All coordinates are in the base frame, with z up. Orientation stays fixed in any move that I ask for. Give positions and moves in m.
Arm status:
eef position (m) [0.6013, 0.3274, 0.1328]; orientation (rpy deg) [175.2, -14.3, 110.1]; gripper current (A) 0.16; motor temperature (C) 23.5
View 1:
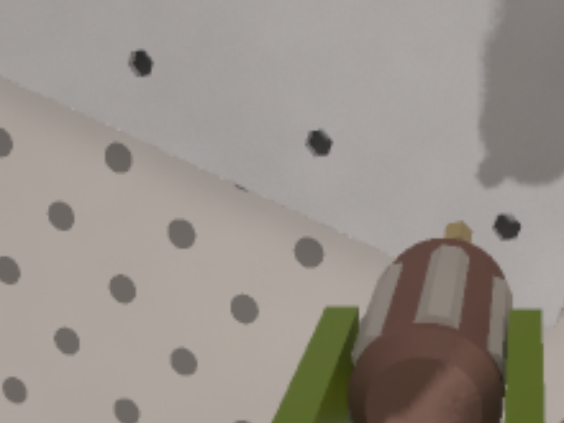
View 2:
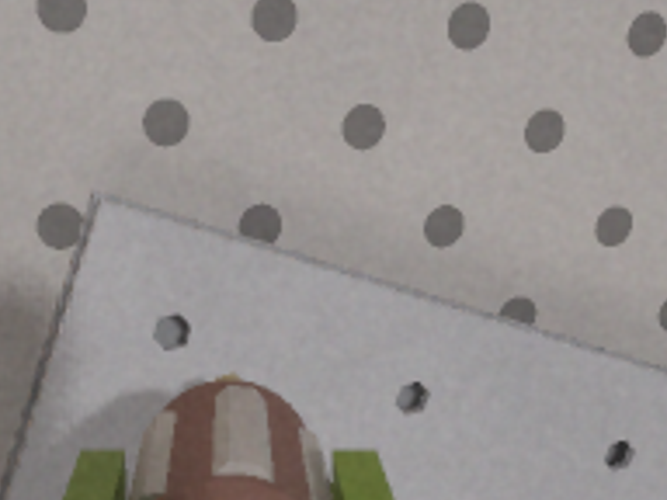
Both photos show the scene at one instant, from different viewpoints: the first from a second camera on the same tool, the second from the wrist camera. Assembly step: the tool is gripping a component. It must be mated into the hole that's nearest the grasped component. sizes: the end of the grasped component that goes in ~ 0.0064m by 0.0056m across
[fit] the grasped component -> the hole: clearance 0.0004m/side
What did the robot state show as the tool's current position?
[0.6013, 0.3274, 0.1328]

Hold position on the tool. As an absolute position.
[0.6013, 0.3274, 0.1328]
